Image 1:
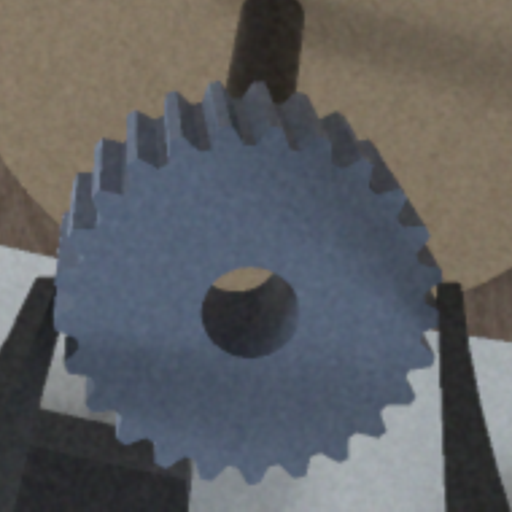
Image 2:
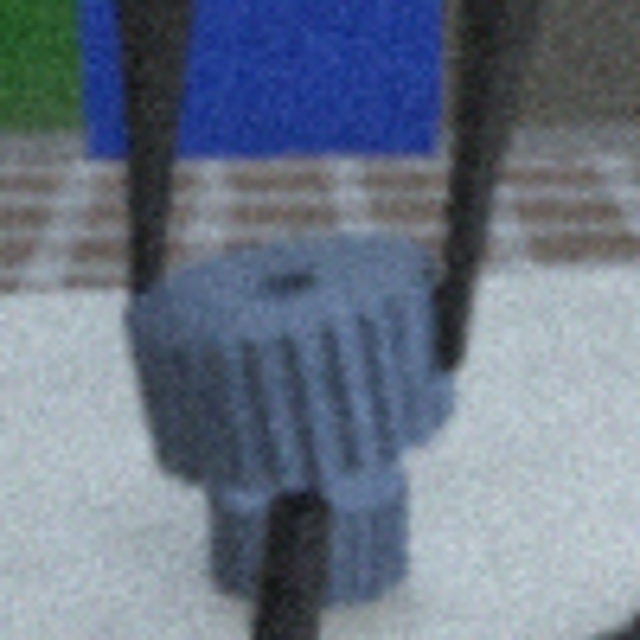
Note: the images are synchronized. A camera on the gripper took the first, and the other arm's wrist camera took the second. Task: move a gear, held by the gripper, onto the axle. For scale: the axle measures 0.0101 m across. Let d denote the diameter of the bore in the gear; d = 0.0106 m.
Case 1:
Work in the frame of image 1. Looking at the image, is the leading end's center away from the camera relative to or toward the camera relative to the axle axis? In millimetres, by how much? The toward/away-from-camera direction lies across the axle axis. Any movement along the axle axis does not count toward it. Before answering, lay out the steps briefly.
Image 1: leading end at (236, 250), axle at (242, 218)
Image 2: leading end at (304, 428), axle at (303, 489)
Let g be the gap along the axis, d the offset away from image 1's camera, and s the offset to the right in image 1
s ≈ -0.1 mm
In image 1 it looks 3.9 mm out along the axis: 0.62 g + 0.78 d = 3.9
In image 2 it looks 8.3 mm out along the axis: 0.98 g + 0.15 d + 0.1 s = 8.3
Solving: g = 8.8 mm, d = -2.0 mm
=> Toward, 2.0 mm

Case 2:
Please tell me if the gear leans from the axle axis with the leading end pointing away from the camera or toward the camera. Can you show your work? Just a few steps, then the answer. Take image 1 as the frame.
If it were straight, the gear would be seen about 40° from end-on
It's seen about 20° from end-on
Its rear end leans 40 - 20 = 20° toward the camera, so its leading end points away from the camera
=> Away

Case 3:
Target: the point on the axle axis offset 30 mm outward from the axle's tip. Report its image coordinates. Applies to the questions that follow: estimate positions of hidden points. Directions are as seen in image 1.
(219, 383)

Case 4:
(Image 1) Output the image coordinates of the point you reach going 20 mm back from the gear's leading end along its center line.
(250, 311)

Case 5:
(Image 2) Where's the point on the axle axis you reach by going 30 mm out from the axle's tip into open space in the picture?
(332, 271)

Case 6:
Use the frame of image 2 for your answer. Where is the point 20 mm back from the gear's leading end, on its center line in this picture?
(278, 289)

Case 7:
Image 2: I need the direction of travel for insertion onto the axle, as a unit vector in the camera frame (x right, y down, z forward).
[-0.12, 0.95, 0.28]

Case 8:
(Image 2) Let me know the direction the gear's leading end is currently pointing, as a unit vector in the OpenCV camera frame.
[0.18, 0.86, 0.48]

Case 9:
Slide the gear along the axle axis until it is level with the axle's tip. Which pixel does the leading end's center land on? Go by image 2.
(296, 491)

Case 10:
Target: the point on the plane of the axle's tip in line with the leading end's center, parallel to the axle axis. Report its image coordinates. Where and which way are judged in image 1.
(242, 206)

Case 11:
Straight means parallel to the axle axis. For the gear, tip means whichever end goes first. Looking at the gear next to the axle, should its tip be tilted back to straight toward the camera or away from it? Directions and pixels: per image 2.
Its tip should be tilted back toward the camera.
